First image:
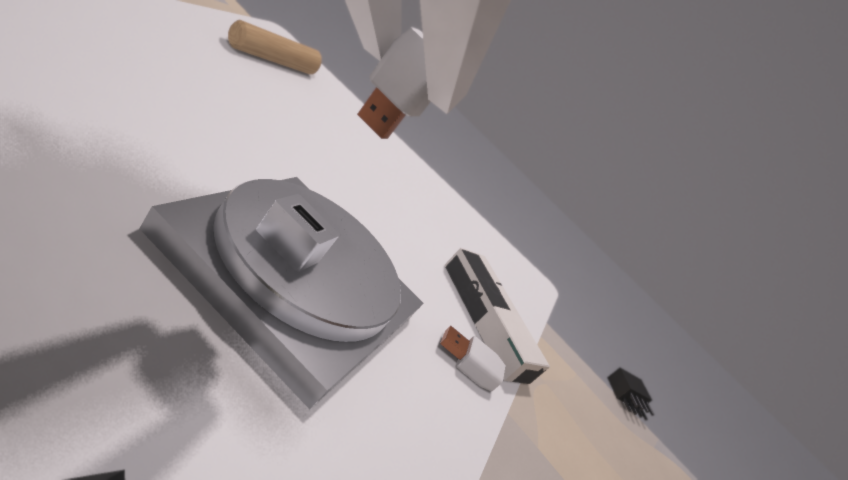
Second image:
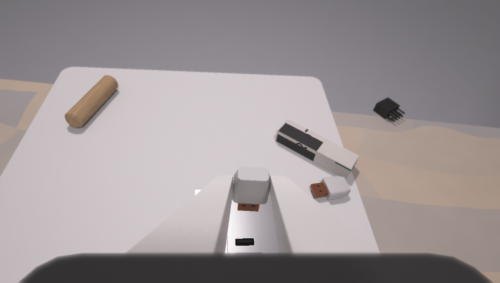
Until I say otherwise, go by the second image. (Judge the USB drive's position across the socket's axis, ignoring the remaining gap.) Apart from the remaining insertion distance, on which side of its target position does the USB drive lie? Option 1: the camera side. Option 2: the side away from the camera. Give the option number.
2
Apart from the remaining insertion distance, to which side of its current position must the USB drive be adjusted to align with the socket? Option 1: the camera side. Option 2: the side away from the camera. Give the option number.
1
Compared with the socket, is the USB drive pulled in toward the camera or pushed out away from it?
Pushed out
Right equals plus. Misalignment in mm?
-2 mm
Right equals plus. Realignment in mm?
2 mm
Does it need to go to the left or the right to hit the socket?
right
